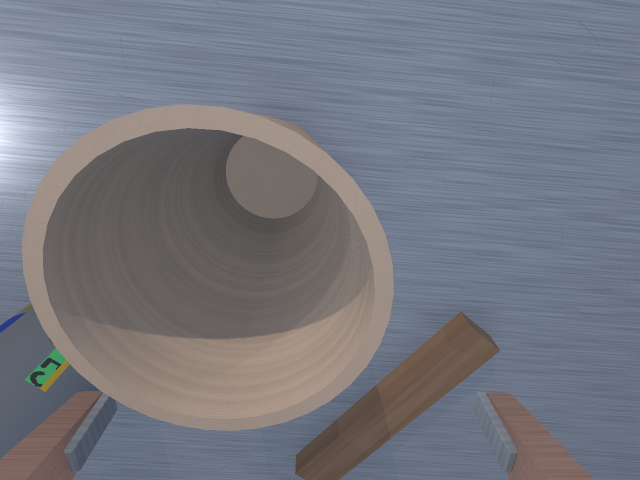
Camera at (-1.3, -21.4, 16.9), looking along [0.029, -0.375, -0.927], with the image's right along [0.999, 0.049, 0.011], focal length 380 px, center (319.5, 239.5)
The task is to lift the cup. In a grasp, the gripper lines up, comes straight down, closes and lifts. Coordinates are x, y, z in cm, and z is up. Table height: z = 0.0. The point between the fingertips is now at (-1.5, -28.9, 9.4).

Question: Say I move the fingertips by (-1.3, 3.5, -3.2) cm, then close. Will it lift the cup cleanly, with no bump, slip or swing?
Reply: Yes.
